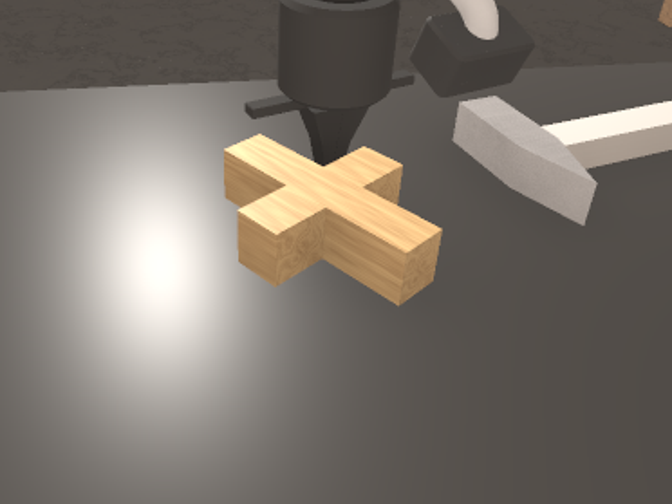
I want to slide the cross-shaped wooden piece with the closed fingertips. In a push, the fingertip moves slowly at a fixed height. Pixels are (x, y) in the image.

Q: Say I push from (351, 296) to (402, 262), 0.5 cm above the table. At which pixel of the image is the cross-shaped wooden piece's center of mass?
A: (322, 211)

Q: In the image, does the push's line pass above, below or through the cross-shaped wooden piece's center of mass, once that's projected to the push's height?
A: Below it

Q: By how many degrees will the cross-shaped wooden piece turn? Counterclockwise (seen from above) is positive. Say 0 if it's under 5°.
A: 27
